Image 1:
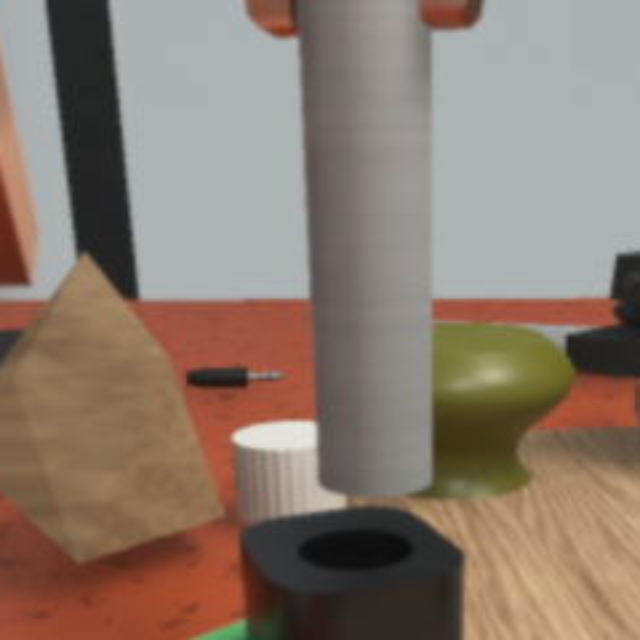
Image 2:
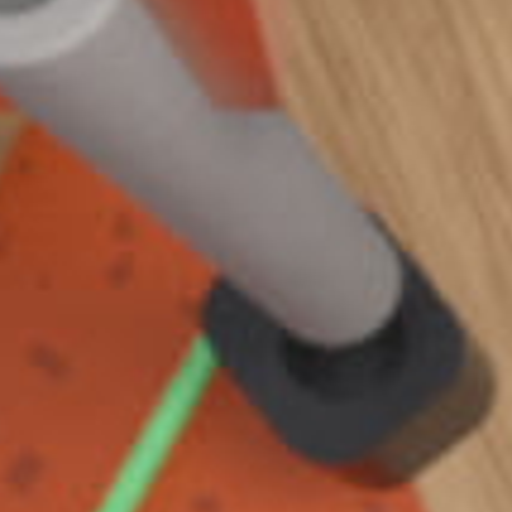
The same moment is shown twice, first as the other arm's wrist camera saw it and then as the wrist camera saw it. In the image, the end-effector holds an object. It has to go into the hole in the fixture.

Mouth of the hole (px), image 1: (355, 549)
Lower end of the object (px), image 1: (375, 479)
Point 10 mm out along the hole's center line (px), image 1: (353, 494)
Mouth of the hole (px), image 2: (343, 340)
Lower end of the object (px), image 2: (334, 280)
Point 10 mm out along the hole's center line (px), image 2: (324, 323)
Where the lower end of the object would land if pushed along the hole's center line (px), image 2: (355, 301)
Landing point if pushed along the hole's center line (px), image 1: (376, 537)

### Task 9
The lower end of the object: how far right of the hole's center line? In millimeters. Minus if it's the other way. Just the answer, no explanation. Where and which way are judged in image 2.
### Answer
1.6

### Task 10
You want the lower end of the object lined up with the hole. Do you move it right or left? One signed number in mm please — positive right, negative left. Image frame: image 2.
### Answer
-1.6

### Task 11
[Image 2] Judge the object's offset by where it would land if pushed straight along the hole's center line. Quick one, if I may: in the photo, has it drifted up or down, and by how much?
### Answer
Up, 6.5 mm

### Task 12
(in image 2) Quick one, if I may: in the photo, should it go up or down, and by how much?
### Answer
Down, 6.5 mm
